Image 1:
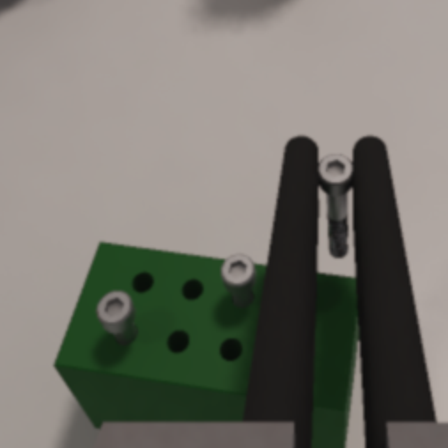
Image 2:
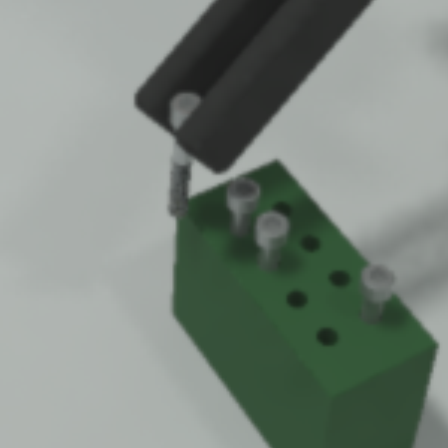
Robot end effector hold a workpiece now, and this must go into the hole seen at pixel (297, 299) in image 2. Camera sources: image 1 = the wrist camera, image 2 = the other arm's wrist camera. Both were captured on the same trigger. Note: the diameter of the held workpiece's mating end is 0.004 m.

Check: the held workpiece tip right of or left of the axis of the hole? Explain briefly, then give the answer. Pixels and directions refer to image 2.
Leading end at (177, 211), hole at (297, 299)
Gap along the axis ≈ 3.8 mm
Pushed straight in, it lands at (176, 223)
Its miss has a component of 126.8 px left
Scale that way ≈ 5.14 px/mm
Offset = 126.8 / 5.14 = 24.7 mm
Answer: left
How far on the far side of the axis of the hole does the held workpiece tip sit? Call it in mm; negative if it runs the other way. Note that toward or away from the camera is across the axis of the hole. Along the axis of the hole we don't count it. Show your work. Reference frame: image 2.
Image 2: leading end at (177, 211), hole at (297, 299)
Image 1: leading end at (338, 249), hole at (192, 289)
Let g be the gap along the axis, d the offset away from image 2's camera, and s the offset to the right in image 2
s ≈ -24.7 mm
In image 2 it looks 13.2 mm out along the axis: 0.62 g + 0.78 d + 0.05 s = 13.2
In image 1 it looks -2.5 mm out along the axis: 0.43 g - 0.83 d - 0.35 s = -2.5
Solving: g = 3.9 mm, d = 15.4 mm
Answer: 15.4
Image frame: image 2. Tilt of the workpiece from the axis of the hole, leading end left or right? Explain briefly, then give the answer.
Leading end at (177, 211)
30 mm back along its center line: (187, 104)
If it were straight, that would be at (182, 103)
The difference has a component of 4.7 px right
At about 5.43 px/mm, that's 4.7 / 5.43 = 0.9 mm
Its rear end leans asin(0.9 / 30) = 2° that way, so its leading end points left
Answer: left
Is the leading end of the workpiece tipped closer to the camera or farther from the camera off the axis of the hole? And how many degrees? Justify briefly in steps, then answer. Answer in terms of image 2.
If it were straight, the workpiece would be seen about 41° from end-on
It's seen about 41° from end-on
Its rear end leans 41 - 41 = 0°
Answer: 0°
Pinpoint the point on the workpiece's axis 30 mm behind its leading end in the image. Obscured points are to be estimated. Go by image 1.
(335, 169)
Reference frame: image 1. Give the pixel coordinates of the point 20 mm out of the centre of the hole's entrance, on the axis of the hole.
(178, 240)
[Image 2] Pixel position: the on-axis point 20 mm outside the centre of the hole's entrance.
(306, 230)
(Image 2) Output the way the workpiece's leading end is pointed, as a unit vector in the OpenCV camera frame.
[-0.04, 0.72, 0.70]
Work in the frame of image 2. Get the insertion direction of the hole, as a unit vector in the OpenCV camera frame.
[-0.01, 0.72, 0.69]
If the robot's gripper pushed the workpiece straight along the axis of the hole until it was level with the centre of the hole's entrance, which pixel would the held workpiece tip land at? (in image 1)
(338, 258)
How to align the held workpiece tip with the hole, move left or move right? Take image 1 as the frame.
left
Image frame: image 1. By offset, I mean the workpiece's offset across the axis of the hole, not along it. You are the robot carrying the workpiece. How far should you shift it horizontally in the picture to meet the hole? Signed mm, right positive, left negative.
-29.1 mm
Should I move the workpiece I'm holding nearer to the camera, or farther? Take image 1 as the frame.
I should move it nearer.
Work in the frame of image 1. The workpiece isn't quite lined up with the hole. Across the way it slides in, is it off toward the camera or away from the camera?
away
